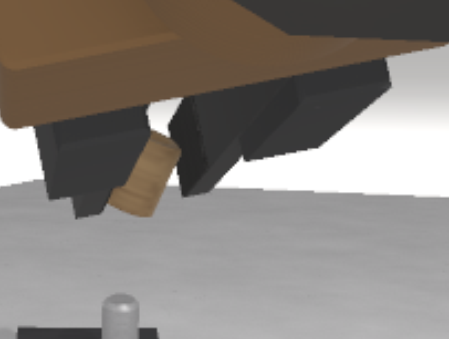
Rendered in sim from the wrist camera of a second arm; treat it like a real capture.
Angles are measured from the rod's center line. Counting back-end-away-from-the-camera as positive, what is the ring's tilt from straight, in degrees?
5 degrees
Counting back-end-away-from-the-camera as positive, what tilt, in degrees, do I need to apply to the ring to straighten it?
-5 degrees
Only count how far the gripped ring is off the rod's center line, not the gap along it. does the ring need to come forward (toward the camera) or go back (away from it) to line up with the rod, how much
forward, 3.7 mm
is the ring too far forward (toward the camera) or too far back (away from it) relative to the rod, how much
too far back, 3.7 mm
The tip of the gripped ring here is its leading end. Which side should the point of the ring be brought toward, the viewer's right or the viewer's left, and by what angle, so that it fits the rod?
The viewer's right, 21°
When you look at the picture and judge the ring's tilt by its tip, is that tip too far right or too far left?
The tip is too far left.
